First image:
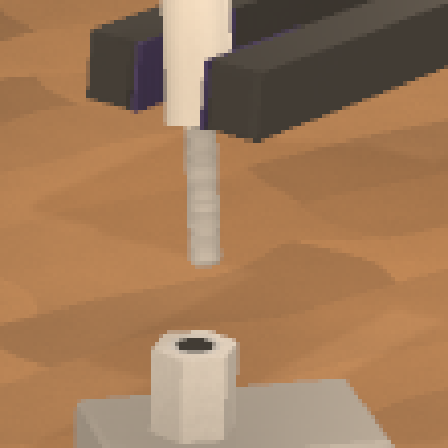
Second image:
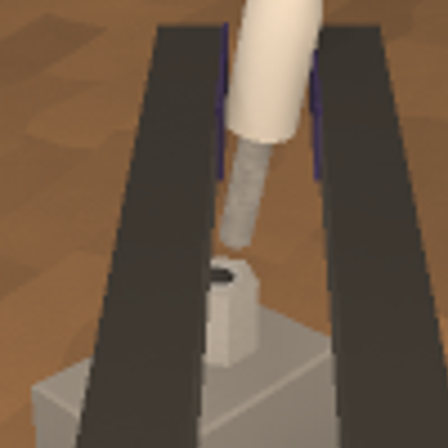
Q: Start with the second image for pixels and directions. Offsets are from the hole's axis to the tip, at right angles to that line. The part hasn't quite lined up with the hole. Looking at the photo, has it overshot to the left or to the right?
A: It has overshot to the right.

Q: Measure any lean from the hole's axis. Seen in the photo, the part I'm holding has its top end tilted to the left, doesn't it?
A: No

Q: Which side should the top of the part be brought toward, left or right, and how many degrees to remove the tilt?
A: Left, 9°

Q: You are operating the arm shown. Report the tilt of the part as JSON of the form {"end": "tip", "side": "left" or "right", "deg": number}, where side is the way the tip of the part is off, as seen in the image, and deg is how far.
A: {"end": "tip", "side": "left", "deg": 9}

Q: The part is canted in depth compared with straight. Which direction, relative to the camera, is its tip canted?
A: Away from the camera

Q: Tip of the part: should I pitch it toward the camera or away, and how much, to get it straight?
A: Toward, 8°

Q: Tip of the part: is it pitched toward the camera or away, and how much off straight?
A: Away, 8°

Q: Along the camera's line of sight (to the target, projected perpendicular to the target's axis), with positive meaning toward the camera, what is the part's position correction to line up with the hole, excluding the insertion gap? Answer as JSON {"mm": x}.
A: {"mm": -5.5}

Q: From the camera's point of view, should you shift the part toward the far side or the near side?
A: The far side

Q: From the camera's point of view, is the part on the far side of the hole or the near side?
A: The near side
